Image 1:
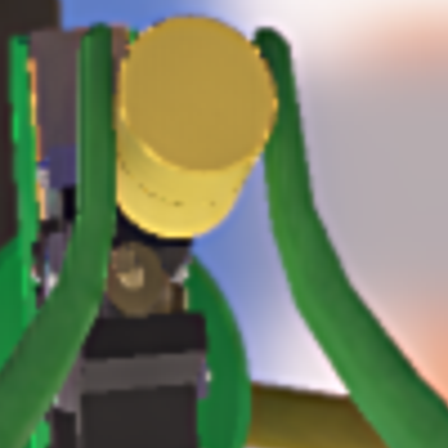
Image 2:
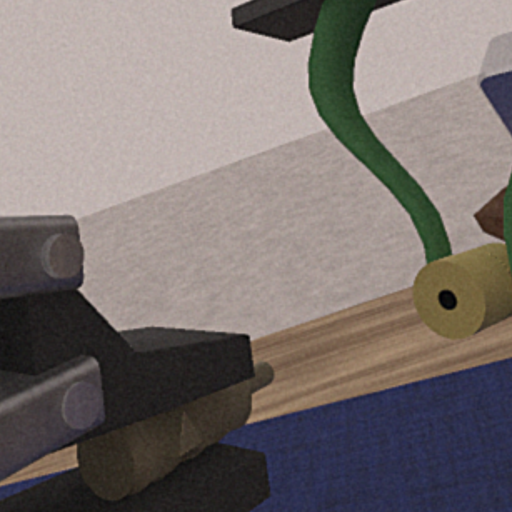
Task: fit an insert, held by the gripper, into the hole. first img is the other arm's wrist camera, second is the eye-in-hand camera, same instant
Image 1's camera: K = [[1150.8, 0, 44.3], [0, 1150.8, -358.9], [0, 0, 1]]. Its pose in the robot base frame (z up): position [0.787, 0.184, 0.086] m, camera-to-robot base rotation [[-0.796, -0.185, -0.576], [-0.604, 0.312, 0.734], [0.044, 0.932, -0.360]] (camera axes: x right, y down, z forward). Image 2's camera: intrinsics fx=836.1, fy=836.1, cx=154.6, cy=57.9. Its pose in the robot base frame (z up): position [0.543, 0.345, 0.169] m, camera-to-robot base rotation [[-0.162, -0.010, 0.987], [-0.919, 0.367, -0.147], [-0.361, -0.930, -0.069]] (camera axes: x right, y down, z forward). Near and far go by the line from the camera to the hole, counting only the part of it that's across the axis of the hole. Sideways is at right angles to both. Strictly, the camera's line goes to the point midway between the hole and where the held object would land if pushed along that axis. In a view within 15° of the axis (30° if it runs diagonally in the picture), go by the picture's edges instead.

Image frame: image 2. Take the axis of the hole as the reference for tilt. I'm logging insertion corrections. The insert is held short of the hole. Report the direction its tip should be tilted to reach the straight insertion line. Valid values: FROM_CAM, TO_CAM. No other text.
TO_CAM
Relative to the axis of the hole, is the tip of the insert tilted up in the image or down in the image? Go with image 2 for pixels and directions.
up
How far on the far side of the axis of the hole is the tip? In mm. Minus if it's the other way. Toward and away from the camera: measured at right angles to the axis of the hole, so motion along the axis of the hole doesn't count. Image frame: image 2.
2
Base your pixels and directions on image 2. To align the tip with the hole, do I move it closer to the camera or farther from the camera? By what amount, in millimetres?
closer, 2 mm
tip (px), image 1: (123, 261)
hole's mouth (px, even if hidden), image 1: (173, 163)
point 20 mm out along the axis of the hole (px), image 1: (157, 209)
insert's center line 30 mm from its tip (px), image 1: (146, 296)
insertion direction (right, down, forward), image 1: [0.01, -0.63, -0.77]
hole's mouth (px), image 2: (447, 299)
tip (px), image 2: (264, 372)
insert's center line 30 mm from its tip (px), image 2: (146, 438)
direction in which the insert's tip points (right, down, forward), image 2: [0.59, 0.04, 0.81]
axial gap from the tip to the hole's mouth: 53 mm
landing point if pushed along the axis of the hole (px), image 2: (437, 303)
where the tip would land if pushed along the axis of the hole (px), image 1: (151, 157)
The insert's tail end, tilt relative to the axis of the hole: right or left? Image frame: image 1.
right
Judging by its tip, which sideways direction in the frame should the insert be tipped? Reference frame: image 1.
Right
